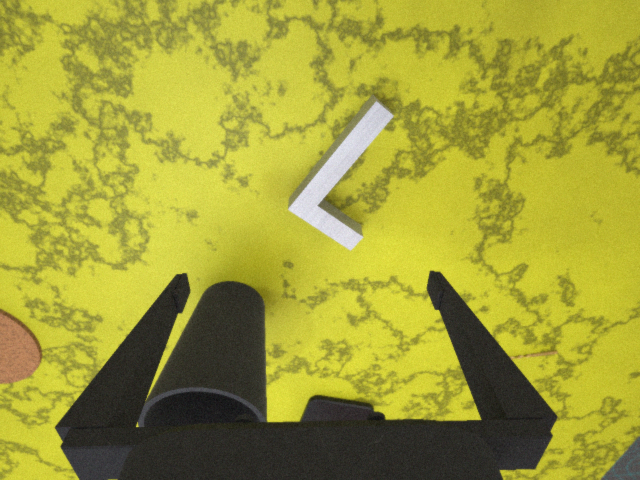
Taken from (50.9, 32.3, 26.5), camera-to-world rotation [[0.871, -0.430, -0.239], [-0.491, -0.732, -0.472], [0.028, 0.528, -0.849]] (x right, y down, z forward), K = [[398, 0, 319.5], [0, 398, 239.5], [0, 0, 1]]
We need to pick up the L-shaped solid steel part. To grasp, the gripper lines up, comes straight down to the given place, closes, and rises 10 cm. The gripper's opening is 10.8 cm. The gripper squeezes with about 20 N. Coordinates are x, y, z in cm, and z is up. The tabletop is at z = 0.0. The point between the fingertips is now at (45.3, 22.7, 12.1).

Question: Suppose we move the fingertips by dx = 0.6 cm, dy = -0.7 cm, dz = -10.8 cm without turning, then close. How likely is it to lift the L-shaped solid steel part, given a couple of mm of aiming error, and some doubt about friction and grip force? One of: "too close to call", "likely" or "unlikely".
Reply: likely

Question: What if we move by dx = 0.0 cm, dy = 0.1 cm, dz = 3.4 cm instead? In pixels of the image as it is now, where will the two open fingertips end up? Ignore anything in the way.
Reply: (164, 336) and (449, 332)

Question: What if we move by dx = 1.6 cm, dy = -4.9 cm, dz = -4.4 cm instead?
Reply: (282, 281) and (464, 279)
